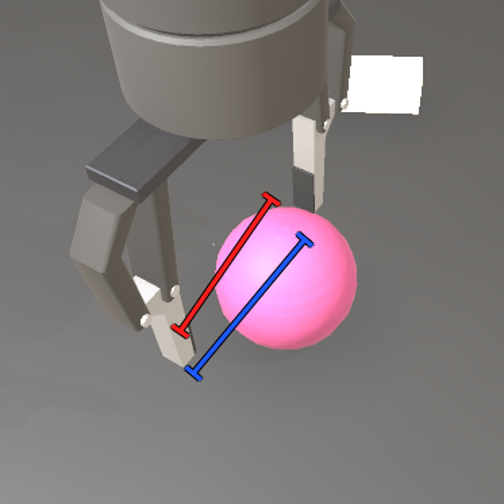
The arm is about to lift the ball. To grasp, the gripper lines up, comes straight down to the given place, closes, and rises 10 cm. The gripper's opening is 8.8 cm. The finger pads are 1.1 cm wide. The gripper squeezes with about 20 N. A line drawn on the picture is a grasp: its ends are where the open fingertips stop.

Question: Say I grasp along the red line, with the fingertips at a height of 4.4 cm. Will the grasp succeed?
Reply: No.
